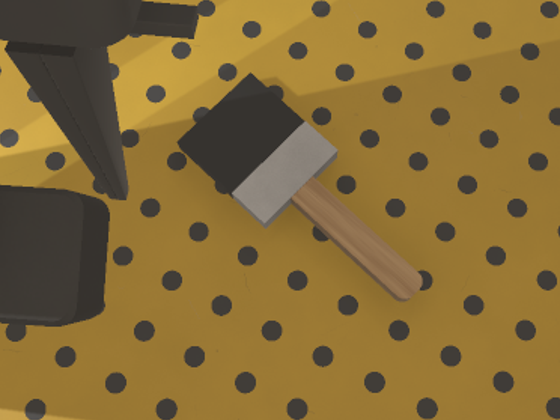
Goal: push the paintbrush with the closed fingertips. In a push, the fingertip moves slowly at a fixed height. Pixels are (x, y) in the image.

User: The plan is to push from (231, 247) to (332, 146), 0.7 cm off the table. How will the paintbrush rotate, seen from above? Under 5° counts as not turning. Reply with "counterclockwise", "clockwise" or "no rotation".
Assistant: counterclockwise
